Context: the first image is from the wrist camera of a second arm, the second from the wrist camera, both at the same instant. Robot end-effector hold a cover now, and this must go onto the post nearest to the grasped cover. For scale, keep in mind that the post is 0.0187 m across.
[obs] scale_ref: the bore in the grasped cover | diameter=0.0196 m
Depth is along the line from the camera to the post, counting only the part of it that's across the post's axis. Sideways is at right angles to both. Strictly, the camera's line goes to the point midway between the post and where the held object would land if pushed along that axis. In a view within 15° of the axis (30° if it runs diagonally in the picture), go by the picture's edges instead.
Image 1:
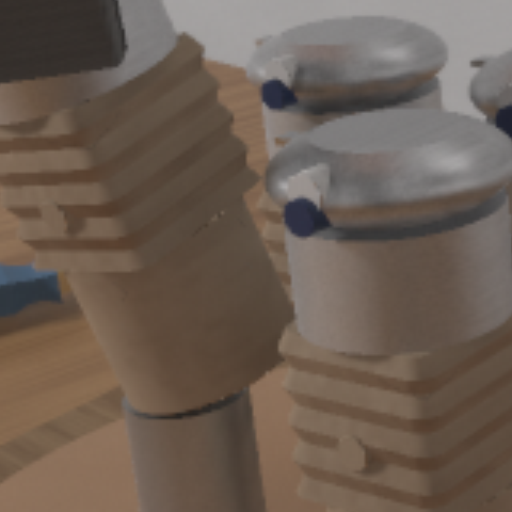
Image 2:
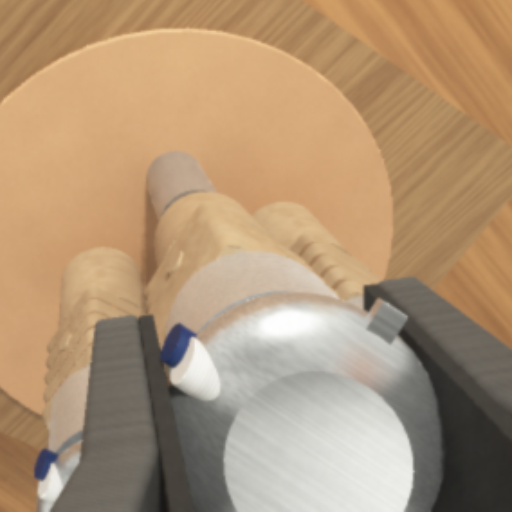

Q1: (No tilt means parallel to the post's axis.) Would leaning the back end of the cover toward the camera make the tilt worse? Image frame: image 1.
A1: Yes
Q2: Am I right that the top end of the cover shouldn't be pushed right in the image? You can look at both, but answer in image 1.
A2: No
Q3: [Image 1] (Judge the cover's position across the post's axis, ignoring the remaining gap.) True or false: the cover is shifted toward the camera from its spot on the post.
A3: False
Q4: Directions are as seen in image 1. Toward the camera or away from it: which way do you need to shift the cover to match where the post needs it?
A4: Toward
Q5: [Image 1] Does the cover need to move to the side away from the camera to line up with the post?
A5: No
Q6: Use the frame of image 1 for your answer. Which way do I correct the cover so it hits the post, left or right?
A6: left
